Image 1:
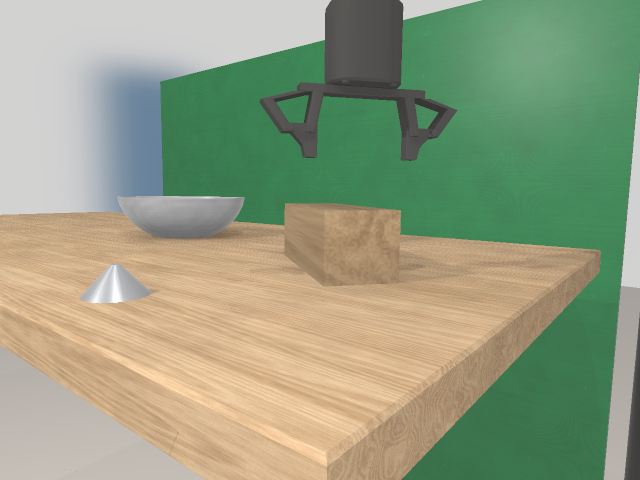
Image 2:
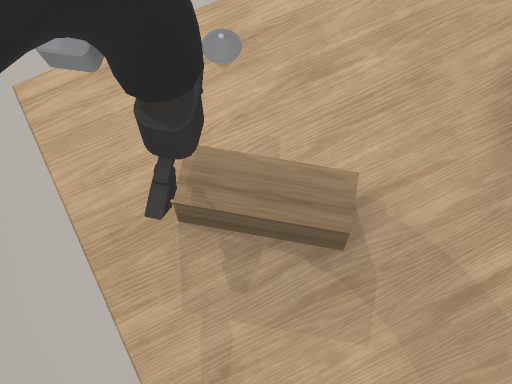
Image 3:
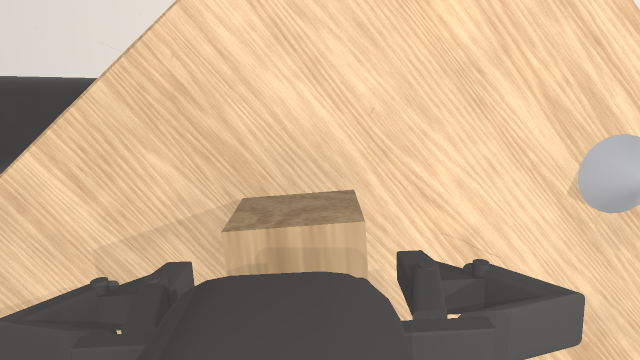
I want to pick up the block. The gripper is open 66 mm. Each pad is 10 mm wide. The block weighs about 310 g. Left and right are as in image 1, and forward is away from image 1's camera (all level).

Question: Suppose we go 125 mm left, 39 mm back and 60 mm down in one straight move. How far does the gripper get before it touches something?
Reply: All the way
